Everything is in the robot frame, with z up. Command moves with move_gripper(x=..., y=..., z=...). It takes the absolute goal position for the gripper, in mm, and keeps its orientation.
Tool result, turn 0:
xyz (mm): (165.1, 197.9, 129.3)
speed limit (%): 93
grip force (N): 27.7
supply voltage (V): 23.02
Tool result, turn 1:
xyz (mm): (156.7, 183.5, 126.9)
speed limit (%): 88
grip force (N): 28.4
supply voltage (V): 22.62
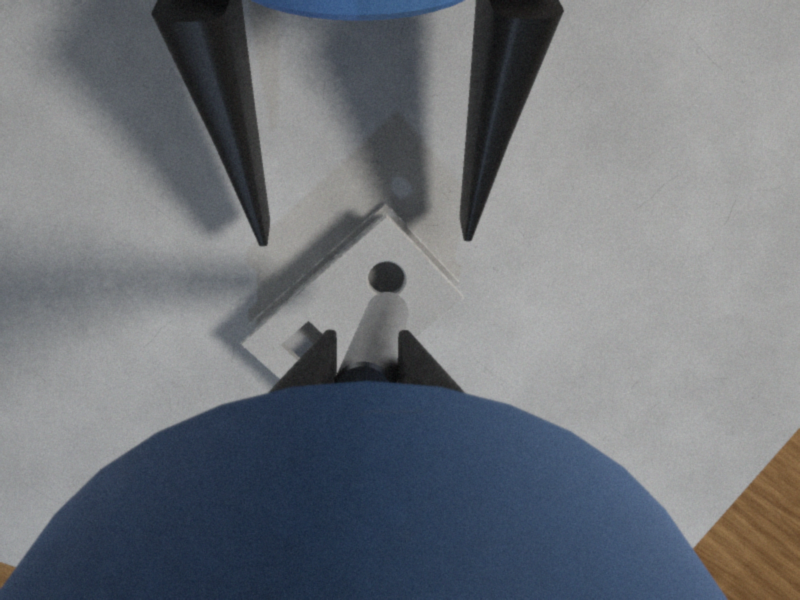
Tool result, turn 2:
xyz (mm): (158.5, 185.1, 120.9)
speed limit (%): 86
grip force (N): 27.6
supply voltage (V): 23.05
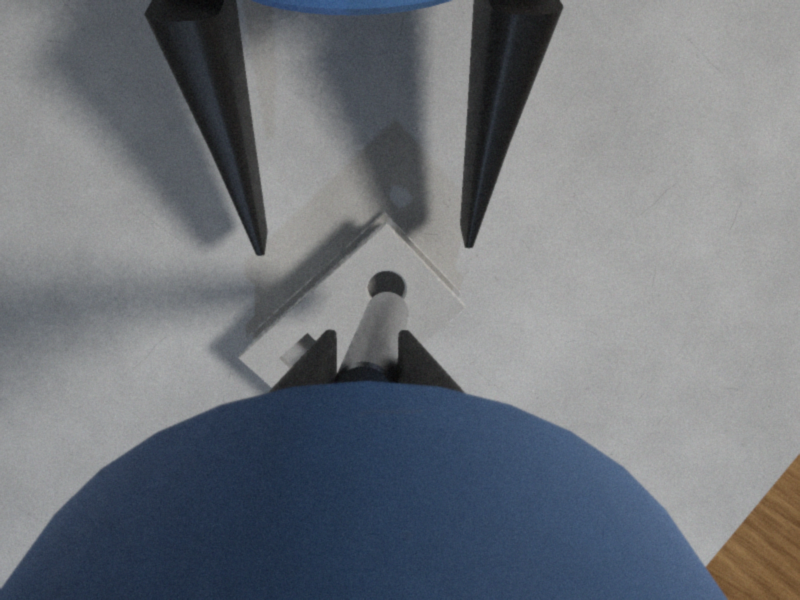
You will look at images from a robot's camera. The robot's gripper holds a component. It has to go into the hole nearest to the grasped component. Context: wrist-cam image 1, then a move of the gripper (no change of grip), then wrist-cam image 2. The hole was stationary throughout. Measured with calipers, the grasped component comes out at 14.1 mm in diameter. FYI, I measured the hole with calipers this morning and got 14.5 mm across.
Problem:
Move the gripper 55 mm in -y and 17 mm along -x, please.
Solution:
move_gripper(x=141.5, y=130.1, z=120.9)
